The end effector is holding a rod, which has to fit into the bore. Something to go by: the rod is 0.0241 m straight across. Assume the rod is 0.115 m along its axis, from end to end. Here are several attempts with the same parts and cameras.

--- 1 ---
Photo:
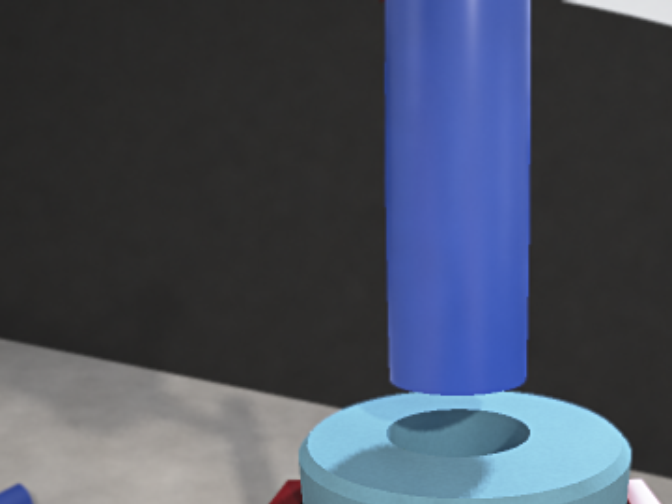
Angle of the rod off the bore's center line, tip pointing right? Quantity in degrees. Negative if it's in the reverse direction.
0

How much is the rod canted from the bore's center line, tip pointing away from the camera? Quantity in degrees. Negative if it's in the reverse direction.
0

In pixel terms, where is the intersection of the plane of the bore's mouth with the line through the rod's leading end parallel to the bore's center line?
(458, 430)

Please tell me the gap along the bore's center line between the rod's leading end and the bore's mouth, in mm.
10 mm

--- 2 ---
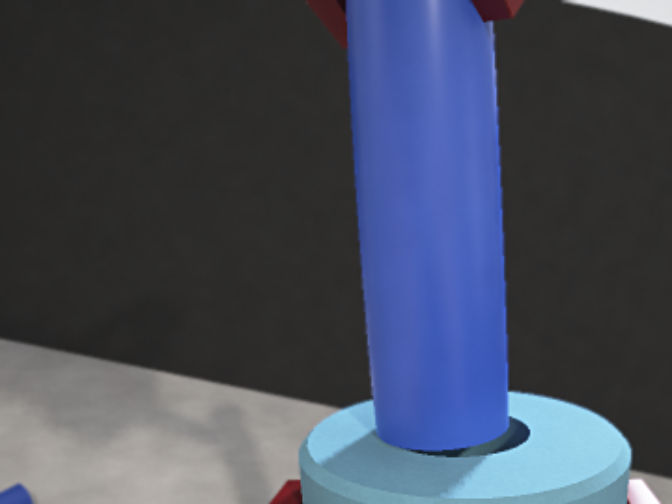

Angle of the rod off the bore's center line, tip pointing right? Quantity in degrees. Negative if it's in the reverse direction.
3

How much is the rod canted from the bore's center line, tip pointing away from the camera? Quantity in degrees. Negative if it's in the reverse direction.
0

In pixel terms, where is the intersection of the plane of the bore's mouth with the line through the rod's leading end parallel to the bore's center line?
(442, 430)

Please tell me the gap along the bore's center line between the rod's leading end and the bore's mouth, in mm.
1 mm

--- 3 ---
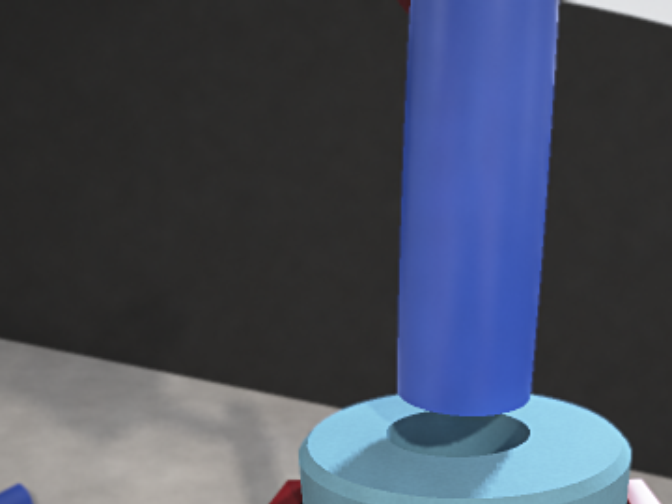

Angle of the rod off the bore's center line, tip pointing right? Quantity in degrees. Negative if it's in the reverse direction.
-3

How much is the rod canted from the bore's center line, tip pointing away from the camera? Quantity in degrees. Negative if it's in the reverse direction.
4

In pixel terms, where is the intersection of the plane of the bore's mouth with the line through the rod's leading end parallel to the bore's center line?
(463, 427)

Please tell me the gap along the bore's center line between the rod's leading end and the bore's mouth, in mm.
7 mm
